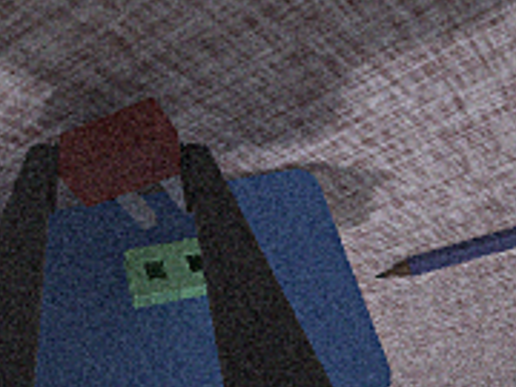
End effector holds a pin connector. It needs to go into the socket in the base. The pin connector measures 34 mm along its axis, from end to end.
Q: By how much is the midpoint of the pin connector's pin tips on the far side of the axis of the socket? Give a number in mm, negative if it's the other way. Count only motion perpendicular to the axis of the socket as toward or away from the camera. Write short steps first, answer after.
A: Tip at x=170, y=215, socket at x=176, y=265
Gap along the axis ≈ 20.9 mm
Pushed straight in, it lands at x=162, y=247
Its miss has a component of 12.8 px farther from the camera
Scale that way ≈ 3.35 px/mm
Offset = 12.8 / 3.35 = 3.8 mm
Answer: 3.8
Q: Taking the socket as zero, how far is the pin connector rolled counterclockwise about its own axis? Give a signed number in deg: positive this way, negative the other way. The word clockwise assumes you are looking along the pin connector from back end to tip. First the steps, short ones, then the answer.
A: Across its tip, its midline runs from x=143, y=224 to x=198, y=205
Matched to the socket, that would run from x=144, y=228 to x=198, y=202
So it's rolled about 8° clockwise
Answer: -8
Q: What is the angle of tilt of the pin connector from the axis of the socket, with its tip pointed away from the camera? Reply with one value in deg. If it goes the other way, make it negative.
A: -1
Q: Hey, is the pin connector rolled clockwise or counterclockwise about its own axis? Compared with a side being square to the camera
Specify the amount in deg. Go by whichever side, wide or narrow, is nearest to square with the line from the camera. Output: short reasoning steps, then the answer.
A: Across its tip, its midline runs from x=143, y=224 to x=198, y=205
Square to the camera, that would run from x=147, y=234 to x=194, y=195
So it's rolled about 27° clockwise
Answer: clockwise, 27 degrees
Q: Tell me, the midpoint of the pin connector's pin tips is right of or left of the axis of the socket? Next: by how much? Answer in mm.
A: left, 5.3 mm
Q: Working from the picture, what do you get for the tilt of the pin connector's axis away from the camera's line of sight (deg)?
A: 43 degrees
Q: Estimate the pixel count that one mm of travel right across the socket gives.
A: 3.7
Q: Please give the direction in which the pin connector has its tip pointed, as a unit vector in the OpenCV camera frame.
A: [0.50, 0.58, 0.64]
